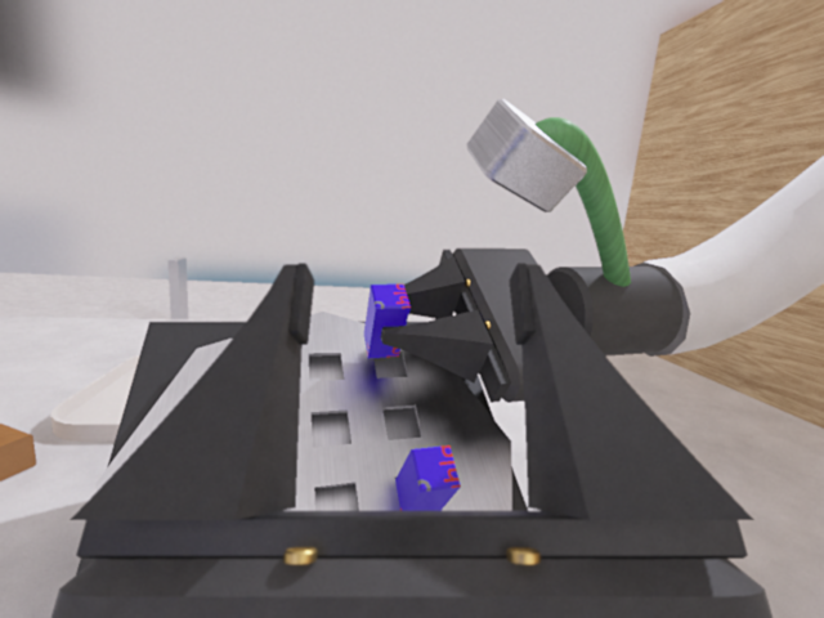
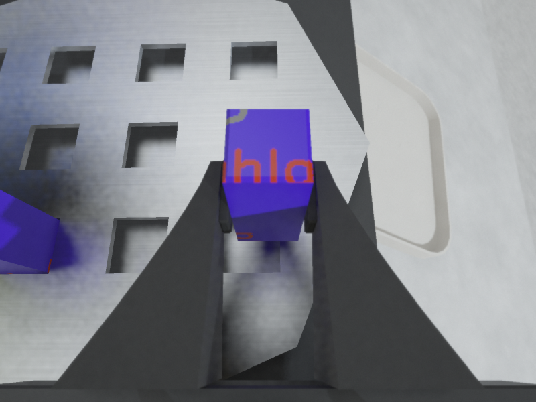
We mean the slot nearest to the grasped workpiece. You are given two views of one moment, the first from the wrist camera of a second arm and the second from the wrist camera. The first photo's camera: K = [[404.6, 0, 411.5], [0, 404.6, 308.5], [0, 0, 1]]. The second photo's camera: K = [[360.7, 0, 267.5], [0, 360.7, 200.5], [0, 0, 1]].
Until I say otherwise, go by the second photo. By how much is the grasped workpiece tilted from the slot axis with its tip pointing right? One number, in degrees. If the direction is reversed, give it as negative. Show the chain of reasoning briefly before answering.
Tip at [267, 214]
30 mm back along its center line: [267, 167]
If it were straight, that would be at [263, 174]
The difference has a component of 5.7 px right
At about 4.28 px/mm, that's 5.7 / 4.28 = 1.3 mm
Its back end leans asin(1.3 / 30) = 2° that way, so its tip points left
=> -2
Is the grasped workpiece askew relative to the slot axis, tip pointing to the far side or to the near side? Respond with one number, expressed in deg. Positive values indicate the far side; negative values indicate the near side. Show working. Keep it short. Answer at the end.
If it were straight, the grasped workpiece would be seen about 18° from end-on
It's seen about 21° from end-on
Its back end leans 21 - 18 = 3° to the far side, so its tip points to the near side
=> -3
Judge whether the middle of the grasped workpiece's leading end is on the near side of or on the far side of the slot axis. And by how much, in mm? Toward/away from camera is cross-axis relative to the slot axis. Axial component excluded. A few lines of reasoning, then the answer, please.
The second photo: tip at [267, 214], slot at [251, 243]
The first photo: tip at [380, 346], slot at [390, 364]
Let g be the gap along the axis, d the offset away from the second photo's camera, and s the offset to the right in the second photo
s ≈ 7.2 mm
In the second photo it looks 6.9 mm out along the axis: 0.25 g + 0.96 d - 0.12 s = 6.9
In the first photo it looks 8.0 mm out along the axis: 0.61 g - 0.47 d + 0.64 s = 8.0
Solving: g = 9.8 mm, d = 5.5 mm
=> Far side, 5.5 mm
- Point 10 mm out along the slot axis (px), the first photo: [393, 353]
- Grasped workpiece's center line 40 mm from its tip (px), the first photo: [390, 296]
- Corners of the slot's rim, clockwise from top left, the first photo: [372, 351], [402, 351], [408, 376], [377, 378]
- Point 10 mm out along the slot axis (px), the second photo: [248, 235]
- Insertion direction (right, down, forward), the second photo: [0.03, 0.35, 0.94]
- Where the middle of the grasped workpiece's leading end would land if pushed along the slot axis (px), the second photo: [268, 223]
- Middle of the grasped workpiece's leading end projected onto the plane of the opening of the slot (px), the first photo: [377, 356]
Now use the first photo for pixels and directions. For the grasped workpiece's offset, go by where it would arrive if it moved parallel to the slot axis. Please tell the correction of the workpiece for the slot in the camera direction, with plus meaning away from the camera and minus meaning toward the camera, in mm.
-2.7 mm
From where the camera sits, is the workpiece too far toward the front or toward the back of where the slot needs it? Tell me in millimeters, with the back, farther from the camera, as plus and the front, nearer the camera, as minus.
+2.7 mm
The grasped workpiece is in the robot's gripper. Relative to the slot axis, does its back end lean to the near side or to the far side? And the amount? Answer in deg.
Far side, 1°
